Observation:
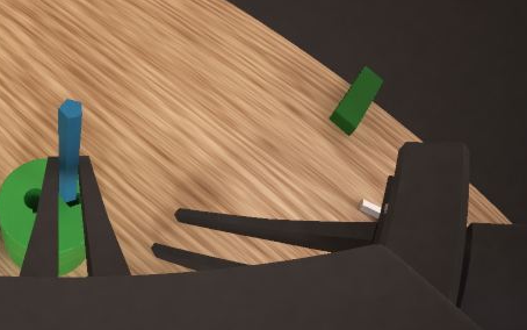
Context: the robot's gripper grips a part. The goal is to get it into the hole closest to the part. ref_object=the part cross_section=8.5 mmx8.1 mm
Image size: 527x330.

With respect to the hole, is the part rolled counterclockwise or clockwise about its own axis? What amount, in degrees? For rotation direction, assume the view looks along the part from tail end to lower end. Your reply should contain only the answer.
2° clockwise
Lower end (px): [68, 194]
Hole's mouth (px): [72, 198]
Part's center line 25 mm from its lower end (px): [69, 170]
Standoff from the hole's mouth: 4 mm
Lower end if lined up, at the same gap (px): [72, 194]
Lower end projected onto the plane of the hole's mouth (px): [67, 198]
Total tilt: 2°
